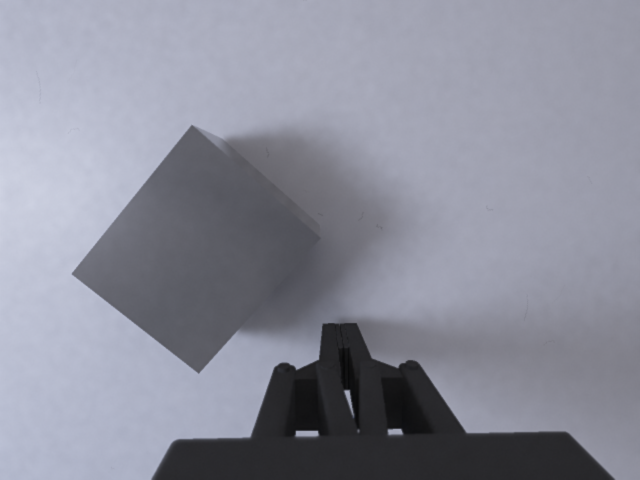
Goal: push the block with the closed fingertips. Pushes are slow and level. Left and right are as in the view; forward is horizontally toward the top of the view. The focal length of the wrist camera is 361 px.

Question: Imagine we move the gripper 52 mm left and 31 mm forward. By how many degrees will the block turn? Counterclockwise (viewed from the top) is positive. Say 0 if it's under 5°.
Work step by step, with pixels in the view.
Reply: The push goes from (339, 342) to (228, 280).
In the view, it goes mostly left.
The center of mass is at (211, 246). Projected to the push's height, it's at (219, 241).
The push's line passes below the center of mass.
Pushing left, below the center of mass, turns it clockwise.
Answer: -27
